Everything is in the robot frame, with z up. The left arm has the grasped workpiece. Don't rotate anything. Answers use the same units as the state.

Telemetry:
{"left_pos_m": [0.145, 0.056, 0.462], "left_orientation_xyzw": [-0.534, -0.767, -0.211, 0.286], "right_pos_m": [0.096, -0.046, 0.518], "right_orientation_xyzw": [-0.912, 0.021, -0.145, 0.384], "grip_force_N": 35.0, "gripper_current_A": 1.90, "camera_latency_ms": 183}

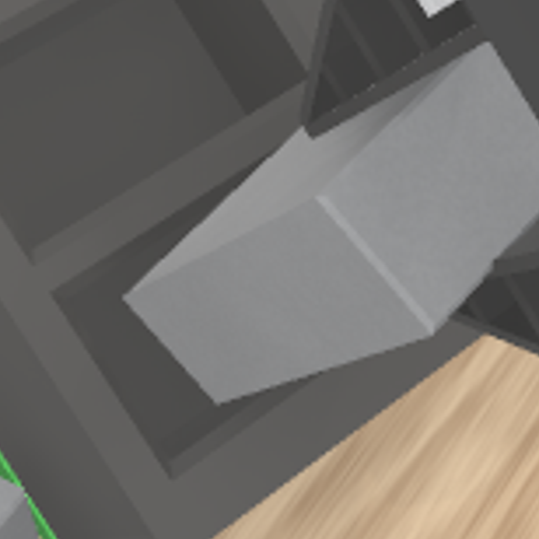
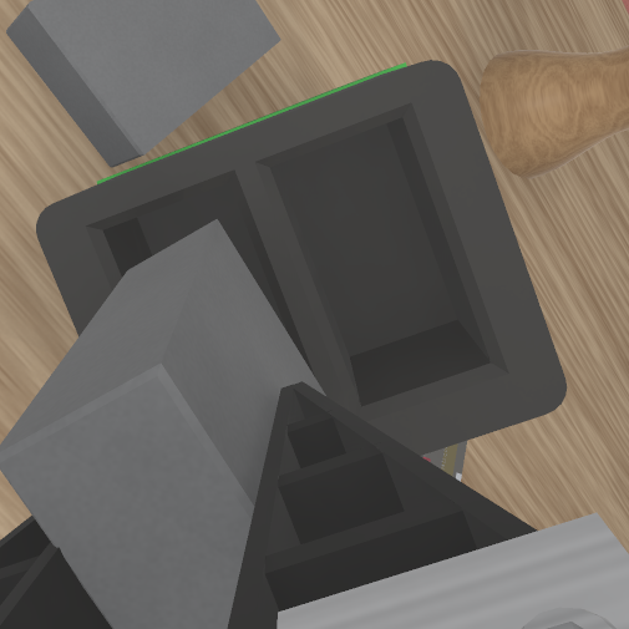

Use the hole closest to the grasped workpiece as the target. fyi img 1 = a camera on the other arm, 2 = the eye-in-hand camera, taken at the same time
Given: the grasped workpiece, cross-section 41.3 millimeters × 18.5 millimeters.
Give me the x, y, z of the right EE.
[0.096, -0.046, 0.518]

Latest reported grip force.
35.0 N
